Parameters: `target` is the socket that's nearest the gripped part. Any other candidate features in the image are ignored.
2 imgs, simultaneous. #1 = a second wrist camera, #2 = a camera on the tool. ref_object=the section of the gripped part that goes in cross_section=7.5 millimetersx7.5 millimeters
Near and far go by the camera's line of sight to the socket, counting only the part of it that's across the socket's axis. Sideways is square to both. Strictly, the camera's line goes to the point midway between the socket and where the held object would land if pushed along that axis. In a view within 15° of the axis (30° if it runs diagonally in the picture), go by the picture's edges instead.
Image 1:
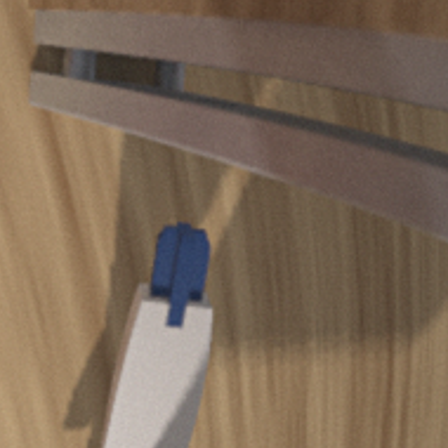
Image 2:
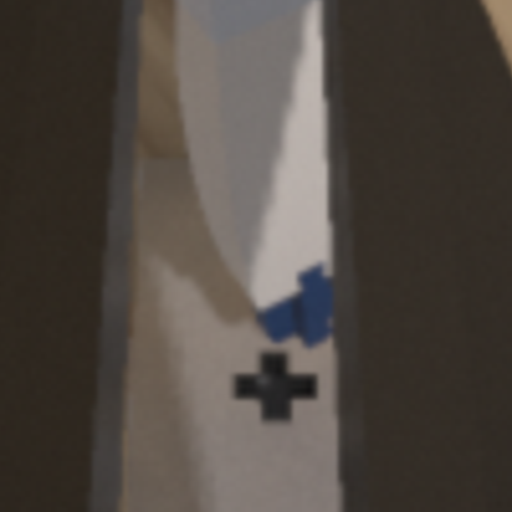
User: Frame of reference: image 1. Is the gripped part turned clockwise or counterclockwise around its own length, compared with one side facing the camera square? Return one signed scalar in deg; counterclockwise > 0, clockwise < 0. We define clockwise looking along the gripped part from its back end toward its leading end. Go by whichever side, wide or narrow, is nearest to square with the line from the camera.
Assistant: -10.1

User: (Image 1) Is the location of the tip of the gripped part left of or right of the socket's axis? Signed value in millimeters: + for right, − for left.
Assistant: -1.6

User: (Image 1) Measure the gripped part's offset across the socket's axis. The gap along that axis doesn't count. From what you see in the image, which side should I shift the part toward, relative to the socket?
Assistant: The right

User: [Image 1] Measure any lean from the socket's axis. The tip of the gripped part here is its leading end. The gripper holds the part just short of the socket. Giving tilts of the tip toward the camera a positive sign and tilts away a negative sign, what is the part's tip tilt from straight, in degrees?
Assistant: +6.7°

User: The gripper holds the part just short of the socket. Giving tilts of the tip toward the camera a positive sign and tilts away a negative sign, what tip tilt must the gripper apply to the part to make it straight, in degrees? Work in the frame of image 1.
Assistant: -6.7°

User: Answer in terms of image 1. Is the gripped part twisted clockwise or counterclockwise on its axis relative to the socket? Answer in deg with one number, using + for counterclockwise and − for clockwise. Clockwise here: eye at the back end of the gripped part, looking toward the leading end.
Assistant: 28.2

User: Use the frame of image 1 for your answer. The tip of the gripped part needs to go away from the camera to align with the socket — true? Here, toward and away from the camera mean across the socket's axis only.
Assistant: yes

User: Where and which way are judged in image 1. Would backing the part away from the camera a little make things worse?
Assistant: No

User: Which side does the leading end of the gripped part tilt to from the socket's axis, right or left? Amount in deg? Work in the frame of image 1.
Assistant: 1.5° left

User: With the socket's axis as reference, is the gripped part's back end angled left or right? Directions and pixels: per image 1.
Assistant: right
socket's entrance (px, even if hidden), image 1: (211,141)
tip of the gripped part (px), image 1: (186,229)
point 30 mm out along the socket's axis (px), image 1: (170,356)
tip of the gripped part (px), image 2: (300,324)
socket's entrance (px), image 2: (275,386)
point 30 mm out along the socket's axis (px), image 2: (280,212)
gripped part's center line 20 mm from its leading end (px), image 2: (284,186)
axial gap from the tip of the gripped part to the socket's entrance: 11.9 mm
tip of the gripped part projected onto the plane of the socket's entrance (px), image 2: (297,387)
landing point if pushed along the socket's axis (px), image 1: (199,139)
